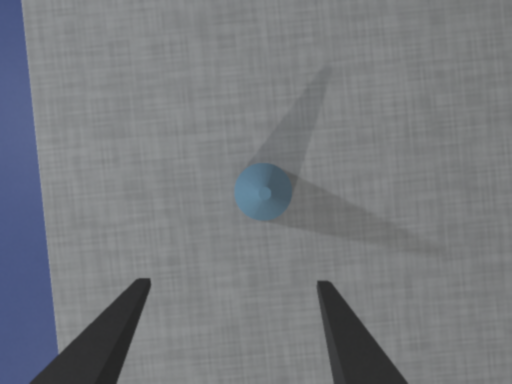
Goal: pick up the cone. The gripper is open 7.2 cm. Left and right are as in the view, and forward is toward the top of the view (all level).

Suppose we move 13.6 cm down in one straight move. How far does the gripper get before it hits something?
About 12.1 cm

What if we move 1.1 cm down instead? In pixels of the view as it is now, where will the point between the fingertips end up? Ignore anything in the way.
[235, 276]

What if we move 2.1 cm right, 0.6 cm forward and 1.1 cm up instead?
[284, 276]
